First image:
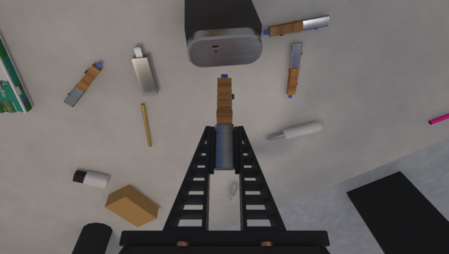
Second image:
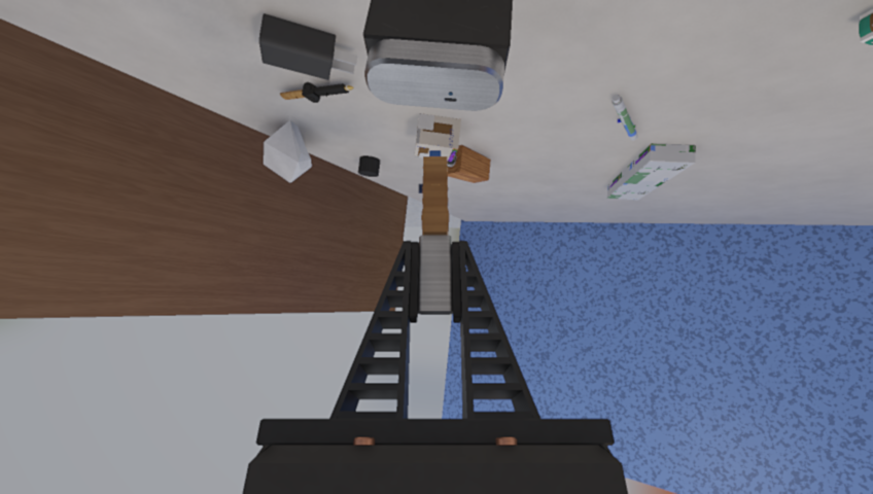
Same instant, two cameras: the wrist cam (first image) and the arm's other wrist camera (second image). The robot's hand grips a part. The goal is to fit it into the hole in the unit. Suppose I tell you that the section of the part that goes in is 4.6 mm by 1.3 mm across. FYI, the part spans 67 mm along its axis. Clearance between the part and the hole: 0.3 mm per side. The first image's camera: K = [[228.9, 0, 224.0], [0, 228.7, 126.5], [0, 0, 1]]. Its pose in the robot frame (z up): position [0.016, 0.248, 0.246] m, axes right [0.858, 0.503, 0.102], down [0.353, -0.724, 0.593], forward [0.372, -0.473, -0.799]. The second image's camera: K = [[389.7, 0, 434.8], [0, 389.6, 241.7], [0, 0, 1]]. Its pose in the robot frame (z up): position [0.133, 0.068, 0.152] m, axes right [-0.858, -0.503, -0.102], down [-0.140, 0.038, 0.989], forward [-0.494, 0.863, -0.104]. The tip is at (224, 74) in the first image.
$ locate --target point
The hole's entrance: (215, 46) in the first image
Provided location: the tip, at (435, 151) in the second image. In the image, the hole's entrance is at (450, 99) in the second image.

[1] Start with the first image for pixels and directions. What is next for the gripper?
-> Tilt the part's back end 7.2° right and 8.4° closer to the camera, pivoting on its tip. Move the part 3.0 mm left and 4.0 mm closer to the camera. Then slide it straight in.
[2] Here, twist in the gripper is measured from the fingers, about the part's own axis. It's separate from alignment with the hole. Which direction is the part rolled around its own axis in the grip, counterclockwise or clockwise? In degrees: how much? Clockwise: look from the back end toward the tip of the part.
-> Hard to tell from this view: somewhere between 26.0° clockwise and 7.0° counterclockwise. A closer look or another angle would help.
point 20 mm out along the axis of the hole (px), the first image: (218, 62)
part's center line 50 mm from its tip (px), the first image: (224, 140)
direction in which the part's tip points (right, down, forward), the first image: [0.00, -0.87, 0.50]
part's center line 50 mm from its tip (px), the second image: (435, 263)
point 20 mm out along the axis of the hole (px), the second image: (445, 138)
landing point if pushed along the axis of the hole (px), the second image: (442, 93)
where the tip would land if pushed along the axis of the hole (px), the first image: (220, 50)
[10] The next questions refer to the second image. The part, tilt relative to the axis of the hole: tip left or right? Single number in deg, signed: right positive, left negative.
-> -5.6
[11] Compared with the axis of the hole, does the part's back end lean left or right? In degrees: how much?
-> right, 5.6°
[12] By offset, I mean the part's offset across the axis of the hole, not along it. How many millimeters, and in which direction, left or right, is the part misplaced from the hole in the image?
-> 3.7 mm, left
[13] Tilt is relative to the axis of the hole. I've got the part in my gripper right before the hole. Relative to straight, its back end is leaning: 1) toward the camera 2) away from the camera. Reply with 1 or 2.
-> 1
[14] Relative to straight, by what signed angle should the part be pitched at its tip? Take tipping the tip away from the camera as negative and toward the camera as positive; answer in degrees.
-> +9.6°
